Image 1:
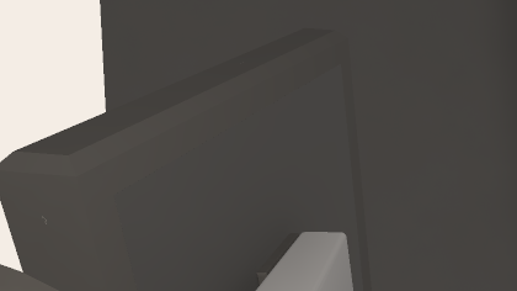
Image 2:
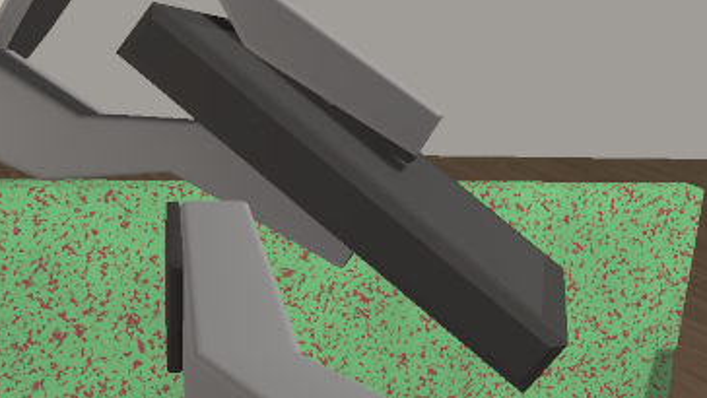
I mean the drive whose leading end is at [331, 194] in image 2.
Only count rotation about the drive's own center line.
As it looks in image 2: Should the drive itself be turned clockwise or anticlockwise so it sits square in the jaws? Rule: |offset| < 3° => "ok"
Anticlockwise
